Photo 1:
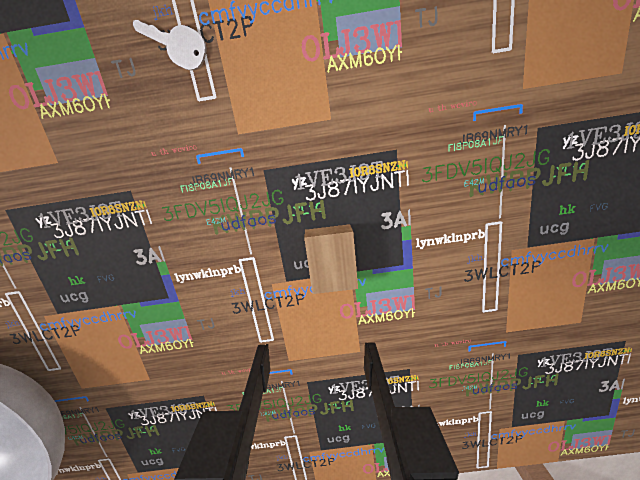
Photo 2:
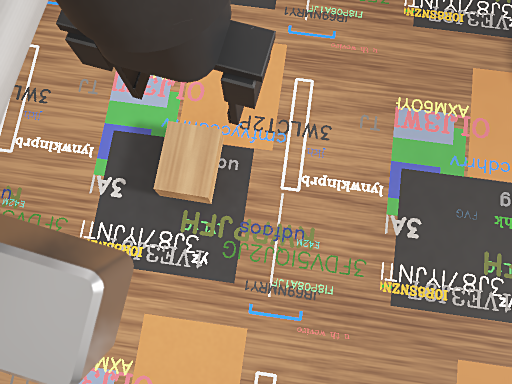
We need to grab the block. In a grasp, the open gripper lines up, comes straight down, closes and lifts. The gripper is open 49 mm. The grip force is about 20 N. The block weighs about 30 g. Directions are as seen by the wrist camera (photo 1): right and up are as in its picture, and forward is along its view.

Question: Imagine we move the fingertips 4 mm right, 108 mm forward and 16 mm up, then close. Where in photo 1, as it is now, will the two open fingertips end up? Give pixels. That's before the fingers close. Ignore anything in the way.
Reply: (295, 289) and (350, 288)

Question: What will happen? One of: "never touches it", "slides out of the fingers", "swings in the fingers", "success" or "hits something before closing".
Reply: hits something before closing

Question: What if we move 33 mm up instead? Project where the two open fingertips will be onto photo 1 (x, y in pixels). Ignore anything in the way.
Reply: (269, 293) and (364, 291)

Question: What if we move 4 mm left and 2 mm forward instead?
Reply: (262, 355) and (355, 354)

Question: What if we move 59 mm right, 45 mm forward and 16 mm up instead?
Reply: (368, 306) and (440, 304)

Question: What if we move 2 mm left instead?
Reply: (265, 357) and (360, 355)
